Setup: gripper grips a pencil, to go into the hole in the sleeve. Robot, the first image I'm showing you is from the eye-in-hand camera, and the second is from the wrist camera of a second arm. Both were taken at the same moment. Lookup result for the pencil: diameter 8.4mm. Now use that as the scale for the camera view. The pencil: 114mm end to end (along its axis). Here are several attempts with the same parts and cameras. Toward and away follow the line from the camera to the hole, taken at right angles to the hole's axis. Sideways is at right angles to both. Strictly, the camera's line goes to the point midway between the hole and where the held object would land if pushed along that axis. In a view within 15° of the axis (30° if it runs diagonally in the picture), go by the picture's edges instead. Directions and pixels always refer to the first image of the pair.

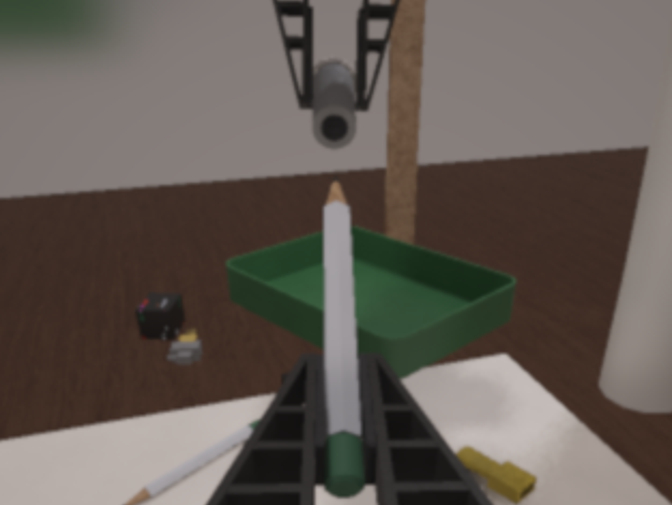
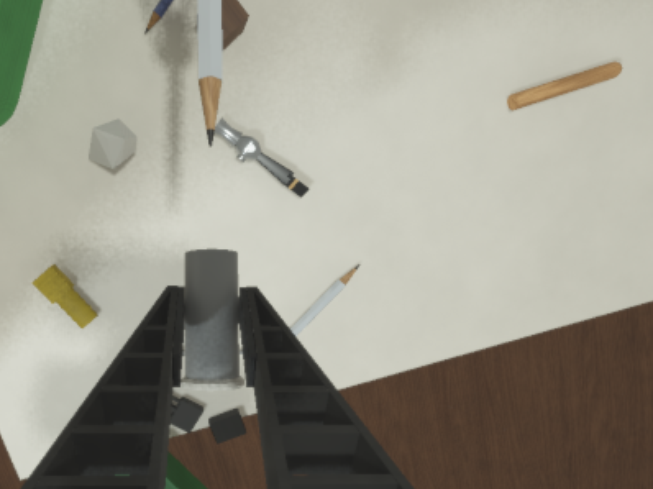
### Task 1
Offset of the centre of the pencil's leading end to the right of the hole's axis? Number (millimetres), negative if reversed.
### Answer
0

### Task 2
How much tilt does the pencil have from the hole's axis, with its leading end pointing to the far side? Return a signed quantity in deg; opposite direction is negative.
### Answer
0
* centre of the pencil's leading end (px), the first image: (335, 177)
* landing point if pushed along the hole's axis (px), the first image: (334, 128)

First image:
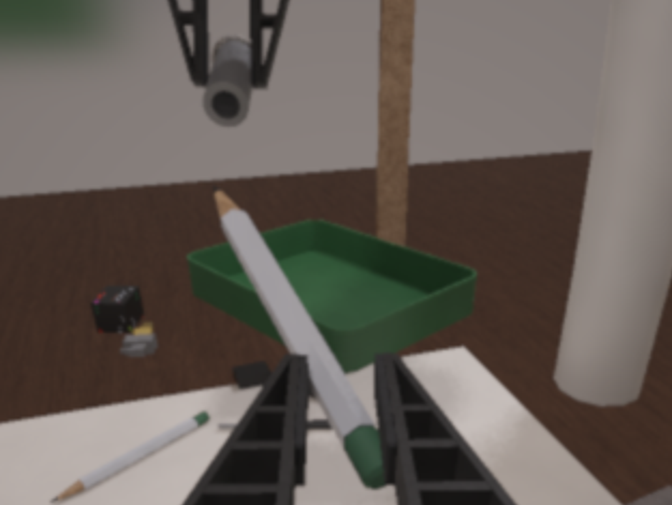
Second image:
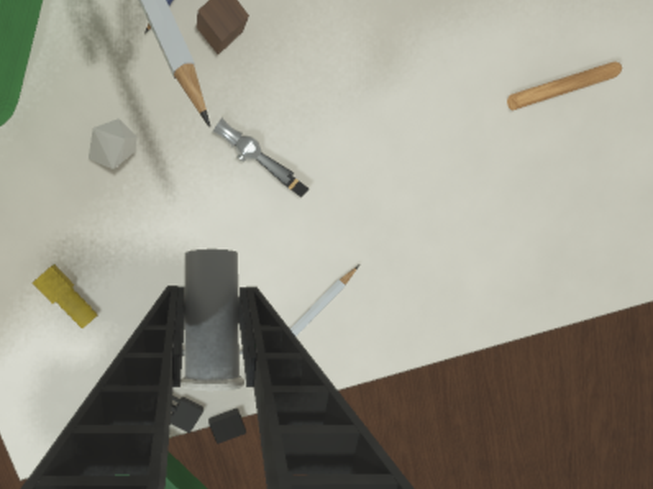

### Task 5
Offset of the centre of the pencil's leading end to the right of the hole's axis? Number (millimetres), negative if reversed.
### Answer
2
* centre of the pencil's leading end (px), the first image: (214, 186)
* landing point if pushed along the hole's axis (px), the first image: (228, 122)

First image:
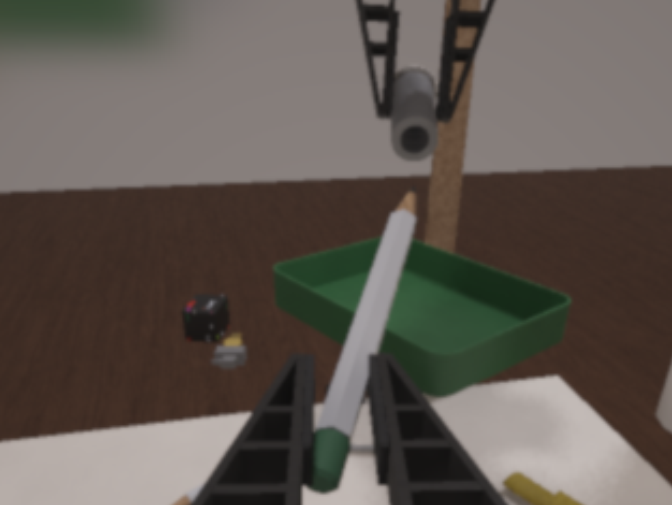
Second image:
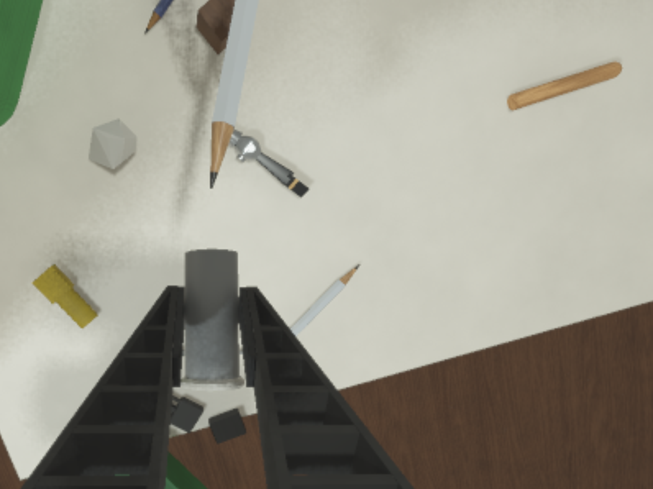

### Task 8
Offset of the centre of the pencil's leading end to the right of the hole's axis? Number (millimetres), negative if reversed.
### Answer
-1

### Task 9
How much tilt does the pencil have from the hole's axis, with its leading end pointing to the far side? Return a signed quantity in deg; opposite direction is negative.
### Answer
3
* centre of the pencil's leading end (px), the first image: (413, 187)
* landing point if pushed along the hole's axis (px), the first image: (412, 154)
